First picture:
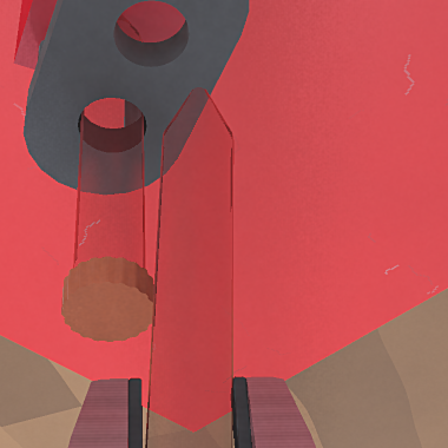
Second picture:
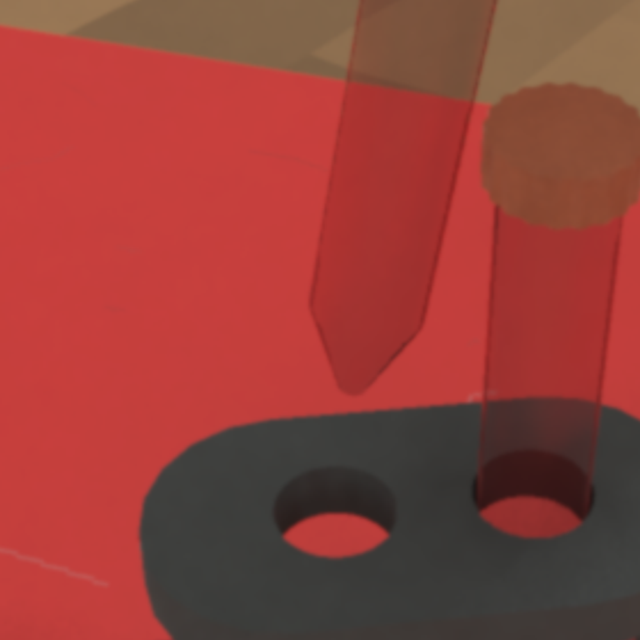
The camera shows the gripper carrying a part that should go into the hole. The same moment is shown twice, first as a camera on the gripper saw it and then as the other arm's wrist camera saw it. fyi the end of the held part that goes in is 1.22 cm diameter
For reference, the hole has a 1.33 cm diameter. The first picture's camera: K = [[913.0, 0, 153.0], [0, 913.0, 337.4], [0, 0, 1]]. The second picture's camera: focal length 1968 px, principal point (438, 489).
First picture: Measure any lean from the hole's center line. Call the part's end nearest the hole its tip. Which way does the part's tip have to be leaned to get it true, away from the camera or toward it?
Away
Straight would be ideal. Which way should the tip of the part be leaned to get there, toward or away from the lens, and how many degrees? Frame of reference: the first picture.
Away from the lens, 8°
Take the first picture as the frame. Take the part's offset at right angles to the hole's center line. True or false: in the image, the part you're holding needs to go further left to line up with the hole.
True
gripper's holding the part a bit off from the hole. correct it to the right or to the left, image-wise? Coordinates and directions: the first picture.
to the left
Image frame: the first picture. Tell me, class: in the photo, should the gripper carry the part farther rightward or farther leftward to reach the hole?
It should carry it farther leftward.
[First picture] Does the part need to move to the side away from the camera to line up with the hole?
No
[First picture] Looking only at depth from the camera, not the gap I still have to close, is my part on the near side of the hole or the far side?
It's on the far side.
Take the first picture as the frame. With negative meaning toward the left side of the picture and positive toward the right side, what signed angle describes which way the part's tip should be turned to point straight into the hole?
-4°
